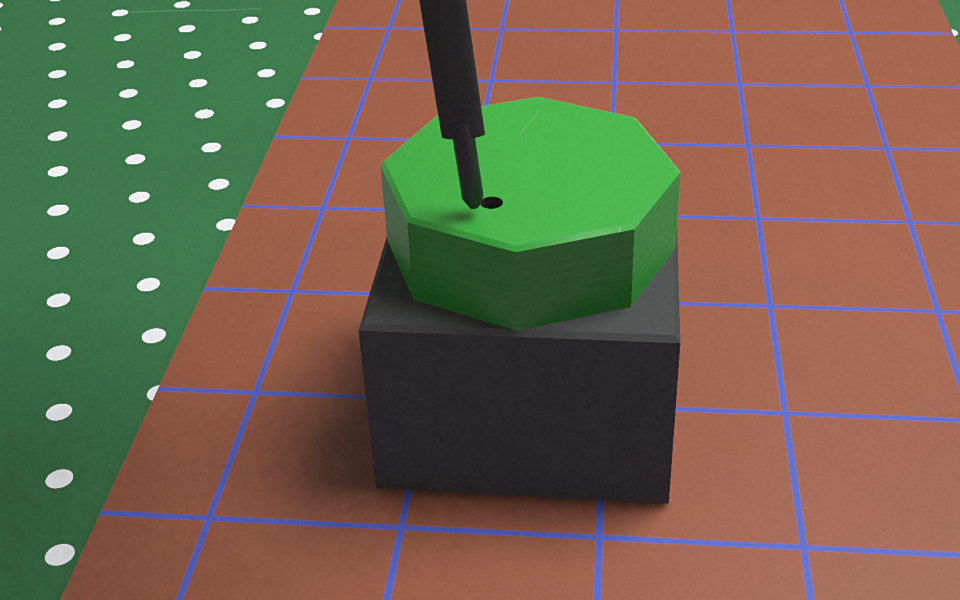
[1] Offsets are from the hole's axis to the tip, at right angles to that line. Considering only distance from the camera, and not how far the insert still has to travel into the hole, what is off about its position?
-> It is too close to the camera

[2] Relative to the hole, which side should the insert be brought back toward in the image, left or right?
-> Right

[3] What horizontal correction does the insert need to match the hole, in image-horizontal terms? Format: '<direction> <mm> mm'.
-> right 3.1 mm

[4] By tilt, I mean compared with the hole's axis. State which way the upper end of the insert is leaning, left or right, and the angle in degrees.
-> Left, 5.4 degrees

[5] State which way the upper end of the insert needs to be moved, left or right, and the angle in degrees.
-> Right, 5.4 degrees

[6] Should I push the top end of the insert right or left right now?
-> Right
